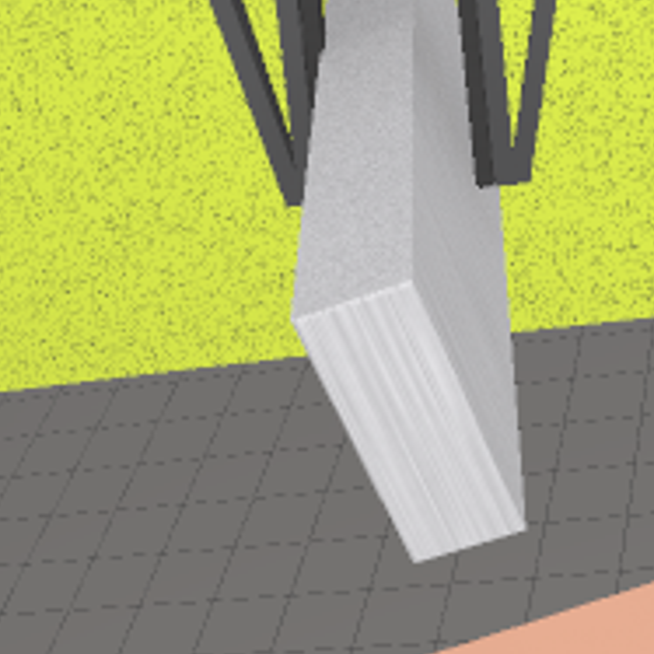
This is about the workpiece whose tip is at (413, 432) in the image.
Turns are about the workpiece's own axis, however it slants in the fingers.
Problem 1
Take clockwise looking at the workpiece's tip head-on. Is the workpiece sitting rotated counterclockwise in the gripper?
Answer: yes
